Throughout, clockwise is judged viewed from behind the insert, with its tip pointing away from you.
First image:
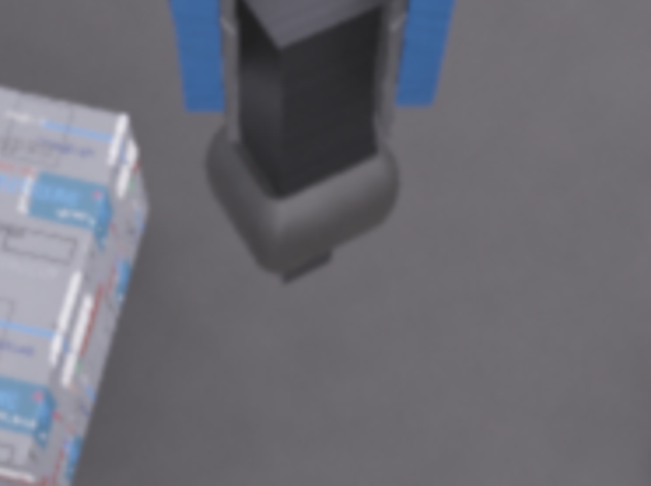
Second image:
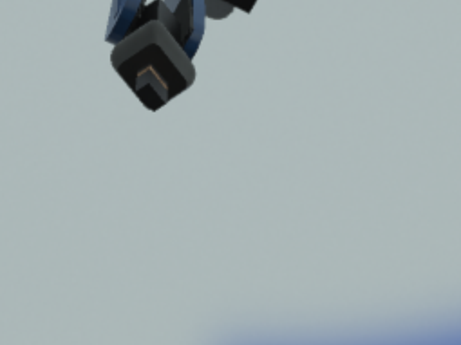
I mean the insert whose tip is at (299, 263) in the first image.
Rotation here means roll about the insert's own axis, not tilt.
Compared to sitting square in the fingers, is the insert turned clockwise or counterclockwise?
Counterclockwise

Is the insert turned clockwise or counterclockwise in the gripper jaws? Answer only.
Counterclockwise
